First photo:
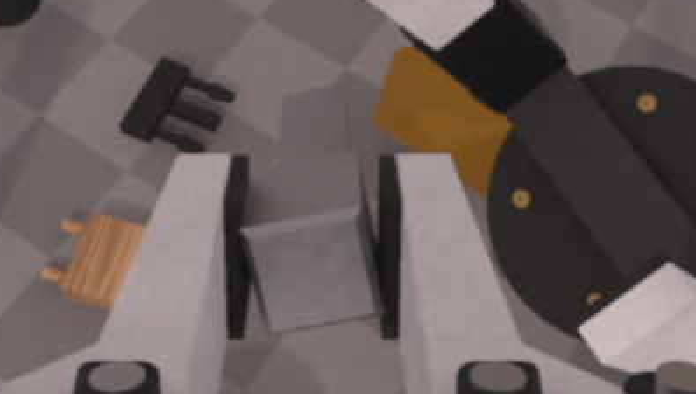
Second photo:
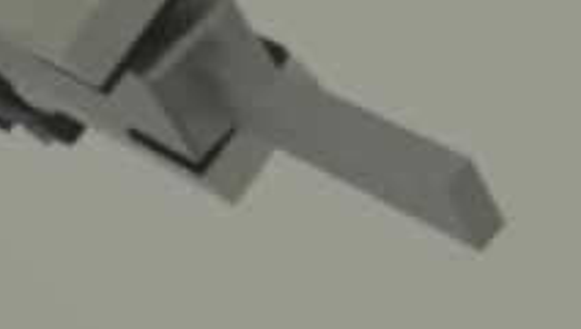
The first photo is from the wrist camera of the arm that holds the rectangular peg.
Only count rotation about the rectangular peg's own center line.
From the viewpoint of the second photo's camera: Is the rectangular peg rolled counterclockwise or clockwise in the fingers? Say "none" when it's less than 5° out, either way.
Clockwise
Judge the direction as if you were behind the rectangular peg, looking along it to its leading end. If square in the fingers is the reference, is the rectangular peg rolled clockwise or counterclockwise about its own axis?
Counterclockwise
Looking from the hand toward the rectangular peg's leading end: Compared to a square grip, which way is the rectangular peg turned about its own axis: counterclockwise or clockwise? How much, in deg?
Counterclockwise, 12°
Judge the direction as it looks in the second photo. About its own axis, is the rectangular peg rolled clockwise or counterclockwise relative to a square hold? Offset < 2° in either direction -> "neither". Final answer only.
Clockwise
